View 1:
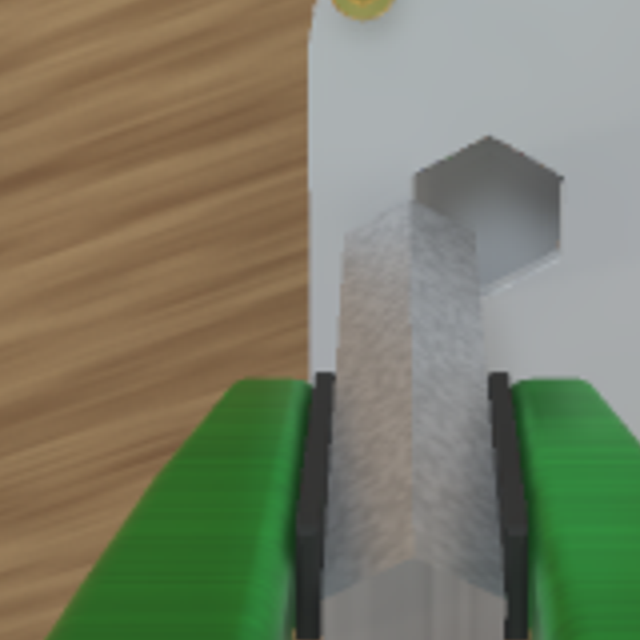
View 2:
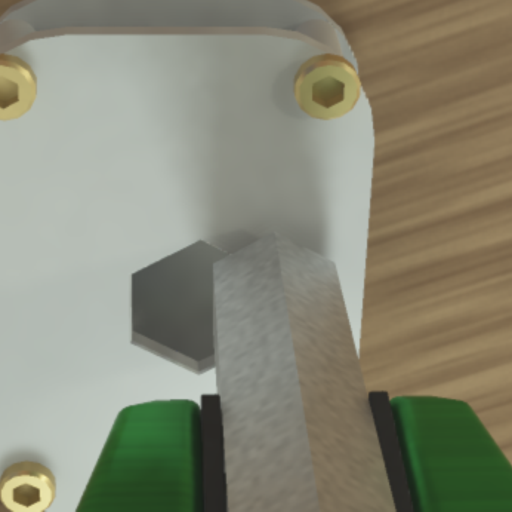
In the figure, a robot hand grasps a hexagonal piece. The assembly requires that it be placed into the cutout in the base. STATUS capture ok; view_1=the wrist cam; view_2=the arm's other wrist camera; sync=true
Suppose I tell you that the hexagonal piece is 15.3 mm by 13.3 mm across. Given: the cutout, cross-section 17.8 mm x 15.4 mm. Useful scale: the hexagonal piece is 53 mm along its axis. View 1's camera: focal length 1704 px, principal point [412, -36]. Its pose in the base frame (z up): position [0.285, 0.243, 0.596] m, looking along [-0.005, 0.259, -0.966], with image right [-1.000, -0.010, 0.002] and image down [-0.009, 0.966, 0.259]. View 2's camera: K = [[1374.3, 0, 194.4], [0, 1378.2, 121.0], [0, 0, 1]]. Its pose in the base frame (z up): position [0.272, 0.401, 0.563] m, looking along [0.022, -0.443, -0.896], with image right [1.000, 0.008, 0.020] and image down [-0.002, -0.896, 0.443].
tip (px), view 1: [409, 265]
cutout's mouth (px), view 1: [487, 217]
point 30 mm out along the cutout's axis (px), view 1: [503, 357]
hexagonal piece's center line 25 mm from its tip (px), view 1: [411, 411]
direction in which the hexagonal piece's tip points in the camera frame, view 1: [-0.01, -0.35, 0.94]
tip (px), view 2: [273, 294]
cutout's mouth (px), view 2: [199, 308]
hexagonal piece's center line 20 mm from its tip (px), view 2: [287, 393]
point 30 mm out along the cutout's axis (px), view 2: [207, 490]
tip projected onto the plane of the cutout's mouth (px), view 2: [271, 278]
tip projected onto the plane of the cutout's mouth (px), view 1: [409, 252]
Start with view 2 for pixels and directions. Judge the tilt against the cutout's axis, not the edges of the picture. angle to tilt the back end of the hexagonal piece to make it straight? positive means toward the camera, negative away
-5°
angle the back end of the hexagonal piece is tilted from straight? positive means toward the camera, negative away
+5°
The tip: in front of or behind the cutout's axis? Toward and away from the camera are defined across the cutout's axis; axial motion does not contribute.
in front
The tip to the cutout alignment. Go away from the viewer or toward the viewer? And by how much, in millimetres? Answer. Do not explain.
3 mm away
